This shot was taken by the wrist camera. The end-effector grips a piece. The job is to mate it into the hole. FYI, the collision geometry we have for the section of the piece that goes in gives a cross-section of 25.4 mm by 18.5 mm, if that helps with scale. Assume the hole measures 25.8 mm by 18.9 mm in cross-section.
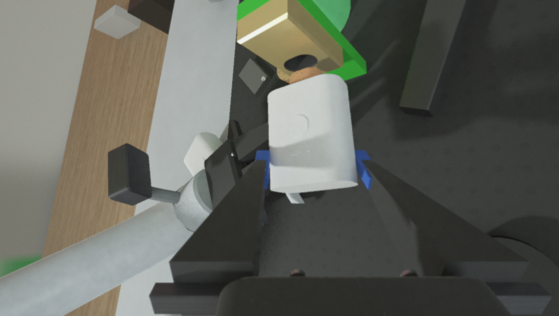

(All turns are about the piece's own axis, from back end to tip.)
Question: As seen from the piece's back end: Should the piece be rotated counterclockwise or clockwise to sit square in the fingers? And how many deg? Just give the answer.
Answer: 31° clockwise
